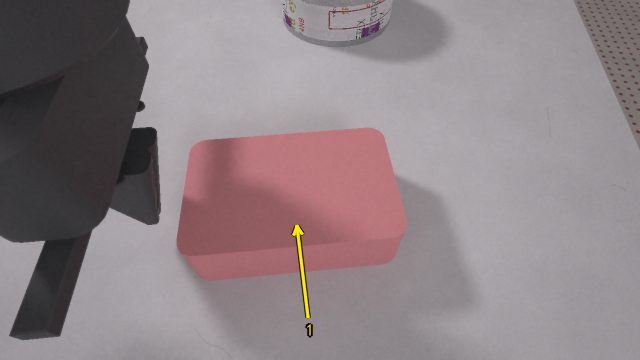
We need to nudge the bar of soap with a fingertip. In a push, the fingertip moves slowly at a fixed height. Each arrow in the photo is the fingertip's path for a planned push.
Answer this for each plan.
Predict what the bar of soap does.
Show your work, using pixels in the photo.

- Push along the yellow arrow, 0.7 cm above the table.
Center of mass: (292, 200)
Path: (308, 317) to (296, 226)
The line of the push goes through the center of mass.
That leaves almost no lever to turn it.
Answer: It slides along with almost no turn.
